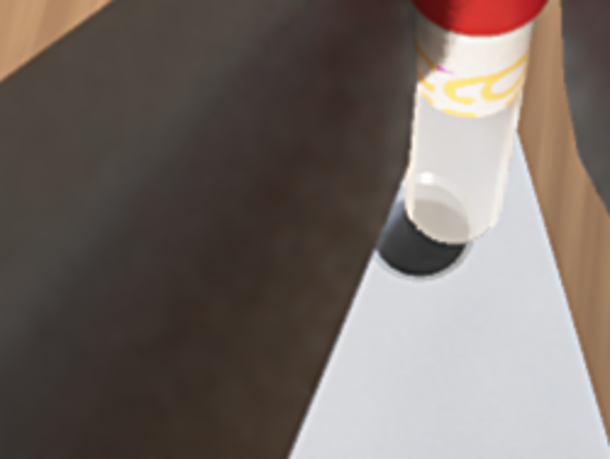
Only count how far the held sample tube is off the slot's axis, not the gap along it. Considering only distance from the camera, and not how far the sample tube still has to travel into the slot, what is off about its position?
It is too close to the camera
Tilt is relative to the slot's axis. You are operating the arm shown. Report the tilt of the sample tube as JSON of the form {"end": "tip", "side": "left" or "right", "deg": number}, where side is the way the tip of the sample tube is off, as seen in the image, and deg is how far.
{"end": "tip", "side": "left", "deg": 5}
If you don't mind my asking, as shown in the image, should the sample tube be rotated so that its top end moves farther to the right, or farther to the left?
Its top end should move 5° farther to the left.
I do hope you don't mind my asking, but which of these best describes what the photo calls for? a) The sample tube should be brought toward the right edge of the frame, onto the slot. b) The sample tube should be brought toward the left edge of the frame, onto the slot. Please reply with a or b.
b
